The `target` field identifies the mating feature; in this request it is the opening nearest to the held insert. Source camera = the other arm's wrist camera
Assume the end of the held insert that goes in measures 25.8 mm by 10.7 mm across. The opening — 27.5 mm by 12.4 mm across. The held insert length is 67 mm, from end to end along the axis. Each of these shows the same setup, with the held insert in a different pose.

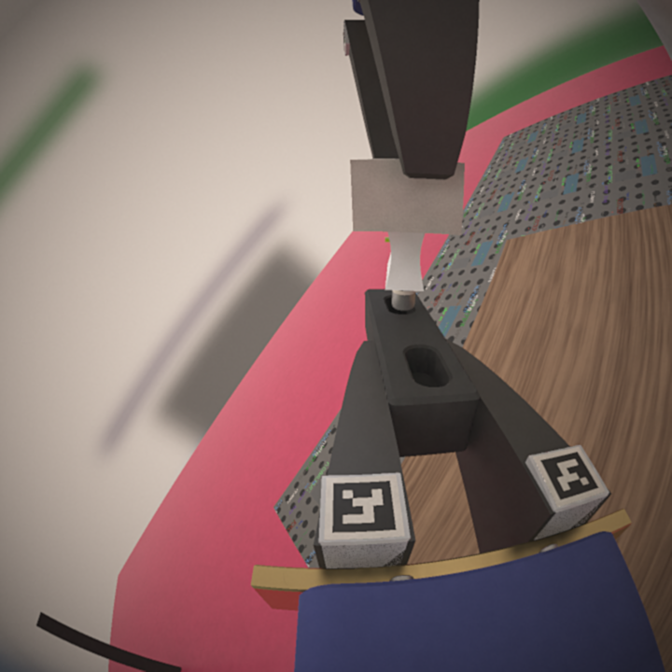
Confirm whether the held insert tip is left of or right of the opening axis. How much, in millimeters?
right, 2.1 mm
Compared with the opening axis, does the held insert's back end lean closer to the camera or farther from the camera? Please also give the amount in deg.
closer, 5°

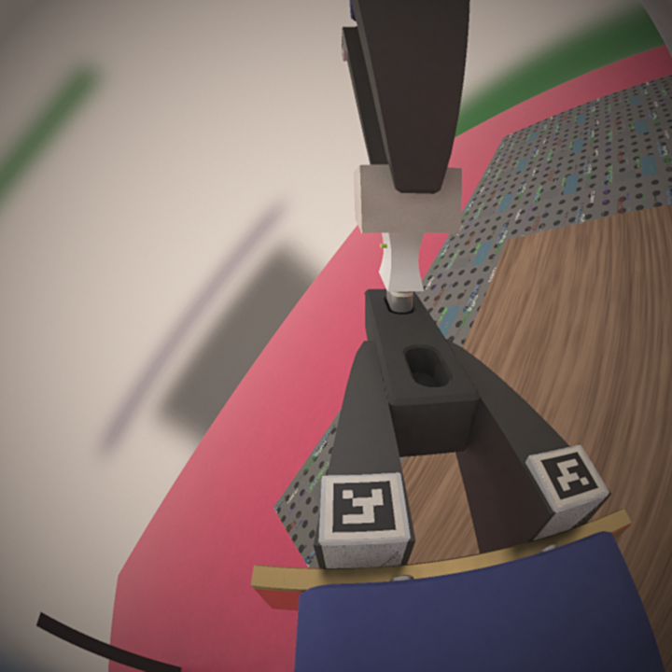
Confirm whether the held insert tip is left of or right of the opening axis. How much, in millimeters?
0.0 mm
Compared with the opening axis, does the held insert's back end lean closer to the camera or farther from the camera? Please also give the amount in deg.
0°

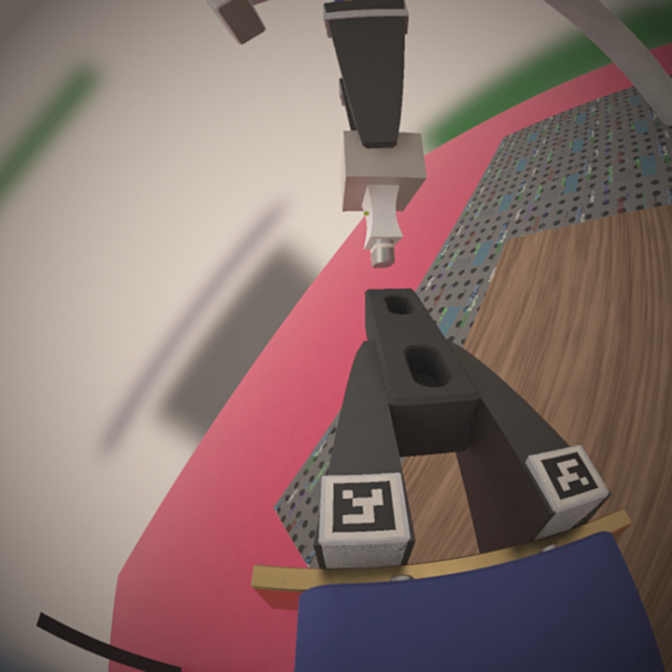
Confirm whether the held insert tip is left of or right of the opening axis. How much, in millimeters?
left, 8.8 mm
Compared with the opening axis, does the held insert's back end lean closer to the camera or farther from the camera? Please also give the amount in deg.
farther, 21°

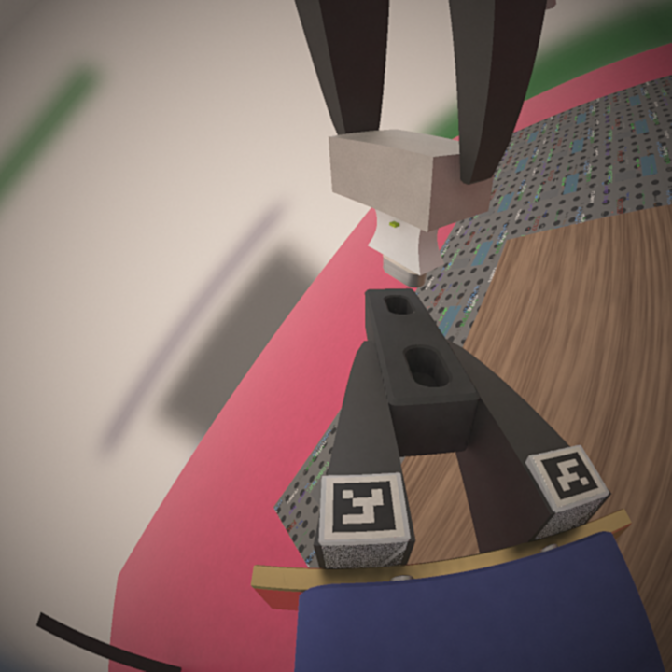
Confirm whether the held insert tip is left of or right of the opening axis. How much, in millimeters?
right, 2.0 mm
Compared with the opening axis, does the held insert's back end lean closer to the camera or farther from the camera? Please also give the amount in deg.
closer, 17°

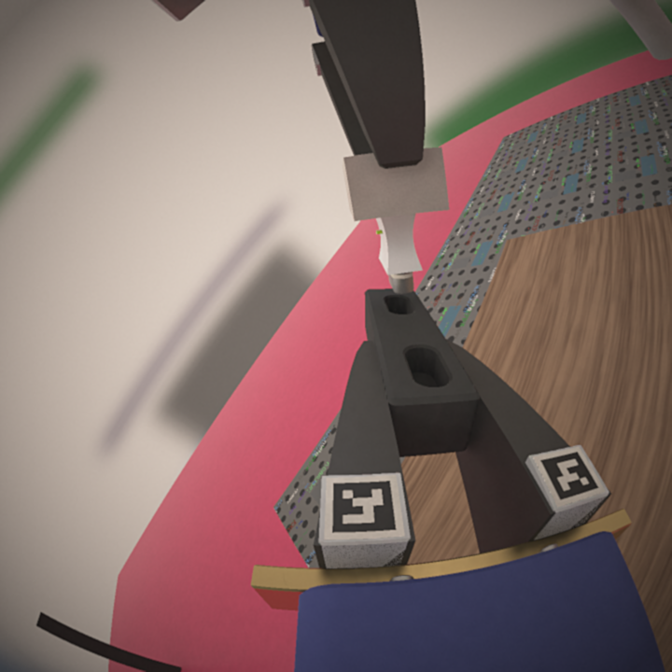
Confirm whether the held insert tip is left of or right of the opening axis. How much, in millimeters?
right, 1.0 mm
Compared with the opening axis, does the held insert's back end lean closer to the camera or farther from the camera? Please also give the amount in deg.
closer, 2°

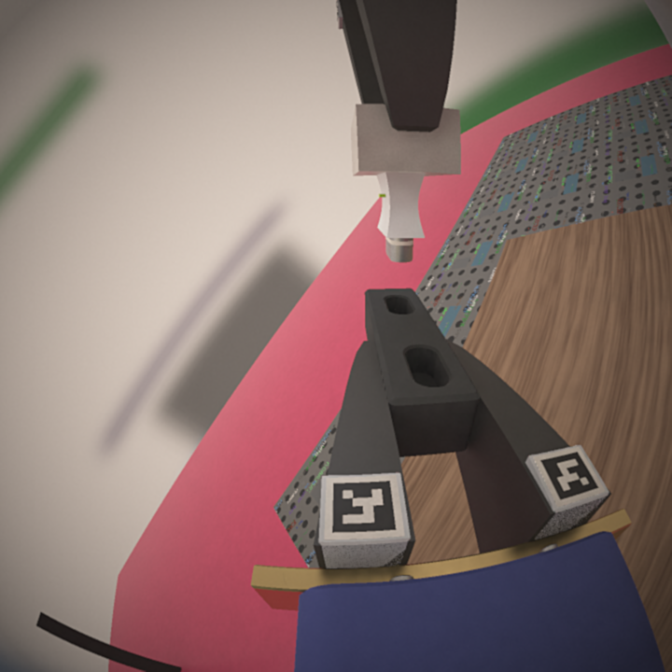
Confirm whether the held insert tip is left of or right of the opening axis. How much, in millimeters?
left, 0.5 mm
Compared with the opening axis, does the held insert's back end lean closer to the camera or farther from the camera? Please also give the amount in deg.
closer, 1°

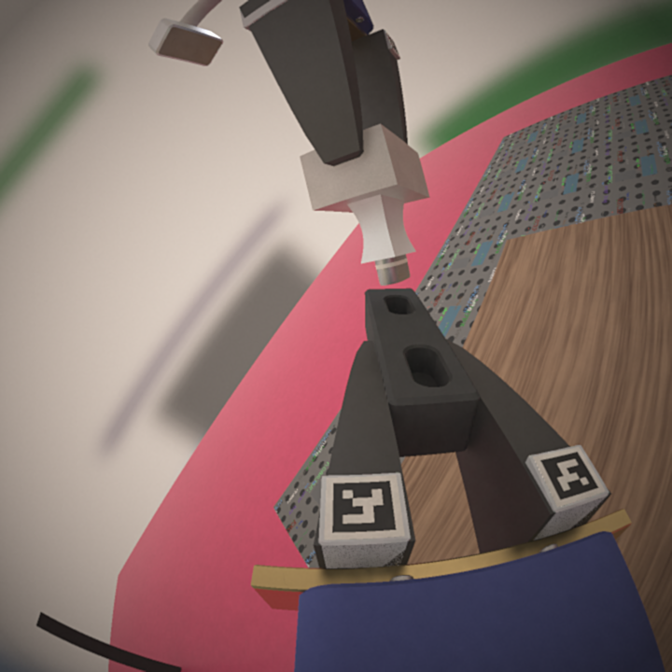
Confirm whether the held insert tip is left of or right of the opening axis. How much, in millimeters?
left, 1.7 mm
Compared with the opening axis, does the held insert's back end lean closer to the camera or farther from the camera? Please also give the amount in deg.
farther, 11°

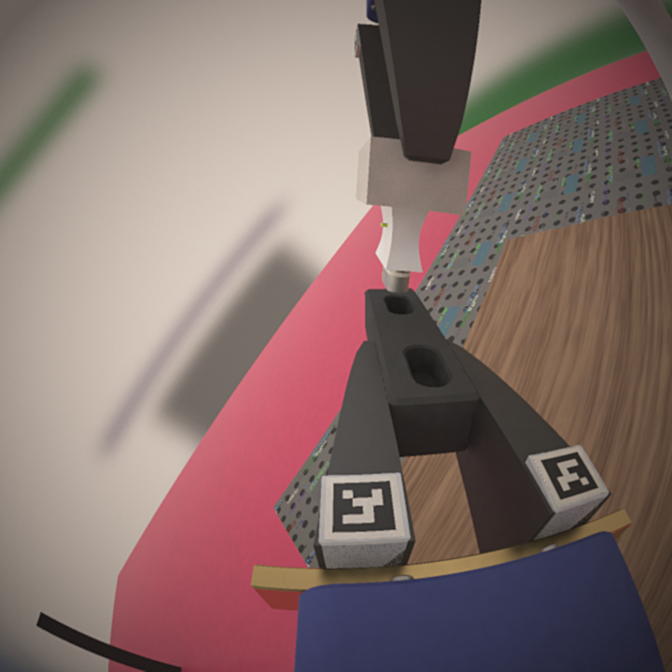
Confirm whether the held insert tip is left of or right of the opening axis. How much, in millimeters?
left, 2.6 mm
